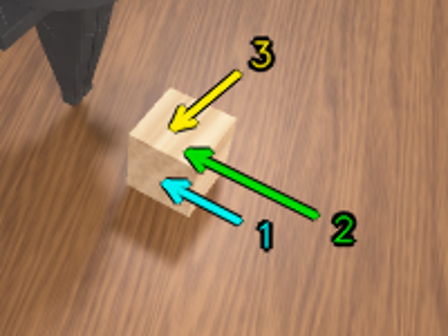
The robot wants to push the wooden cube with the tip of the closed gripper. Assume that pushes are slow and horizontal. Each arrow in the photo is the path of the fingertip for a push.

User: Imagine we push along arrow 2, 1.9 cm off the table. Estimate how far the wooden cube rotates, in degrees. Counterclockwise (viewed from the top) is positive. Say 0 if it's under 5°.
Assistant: 0

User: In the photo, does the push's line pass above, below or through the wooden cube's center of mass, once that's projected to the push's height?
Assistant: Through it

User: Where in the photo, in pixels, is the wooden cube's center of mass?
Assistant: [179, 153]

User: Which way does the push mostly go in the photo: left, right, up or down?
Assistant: left
